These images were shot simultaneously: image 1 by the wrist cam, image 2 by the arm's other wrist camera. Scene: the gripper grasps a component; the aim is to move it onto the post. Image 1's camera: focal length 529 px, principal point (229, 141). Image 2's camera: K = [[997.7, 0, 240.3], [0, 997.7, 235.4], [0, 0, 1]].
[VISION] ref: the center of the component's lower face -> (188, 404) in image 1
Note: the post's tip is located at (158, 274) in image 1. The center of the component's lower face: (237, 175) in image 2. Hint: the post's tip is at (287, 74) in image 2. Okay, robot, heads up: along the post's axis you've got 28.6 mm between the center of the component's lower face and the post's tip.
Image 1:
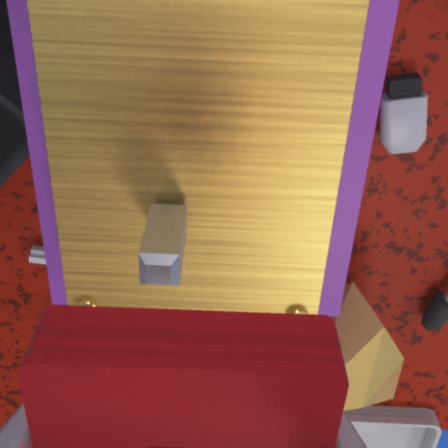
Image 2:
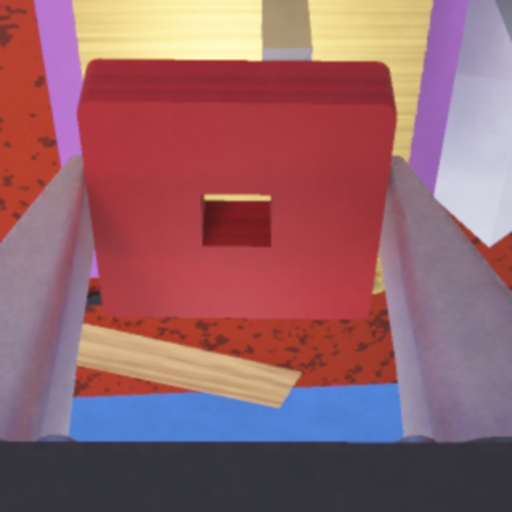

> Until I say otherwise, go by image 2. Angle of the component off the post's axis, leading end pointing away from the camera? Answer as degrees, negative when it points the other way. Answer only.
0

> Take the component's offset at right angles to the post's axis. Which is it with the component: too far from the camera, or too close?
Too close to the camera, 1.6 mm.

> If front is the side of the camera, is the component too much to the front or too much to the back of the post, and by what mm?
Too much to the front, 1.6 mm.

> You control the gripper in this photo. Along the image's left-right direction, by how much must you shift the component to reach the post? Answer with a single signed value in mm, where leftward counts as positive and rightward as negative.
-8.6 mm

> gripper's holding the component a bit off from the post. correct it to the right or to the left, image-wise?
to the right

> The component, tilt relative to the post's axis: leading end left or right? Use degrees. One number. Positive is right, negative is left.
1
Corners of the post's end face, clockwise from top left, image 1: (145, 264), (170, 265), (170, 284), (146, 283)
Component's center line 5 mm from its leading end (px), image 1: (185, 434)
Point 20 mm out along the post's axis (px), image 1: (142, 353)
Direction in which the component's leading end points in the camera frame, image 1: [0.00, -0.46, 0.89]
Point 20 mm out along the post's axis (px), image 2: (291, 146)
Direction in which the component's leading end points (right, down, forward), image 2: [0.01, -0.69, 0.72]
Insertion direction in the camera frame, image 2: [0.00, -0.69, 0.72]
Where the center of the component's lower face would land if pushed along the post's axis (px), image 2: (237, 68)
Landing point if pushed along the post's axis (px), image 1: (199, 281)

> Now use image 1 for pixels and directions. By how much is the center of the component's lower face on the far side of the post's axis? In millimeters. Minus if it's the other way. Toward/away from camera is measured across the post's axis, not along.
0.3
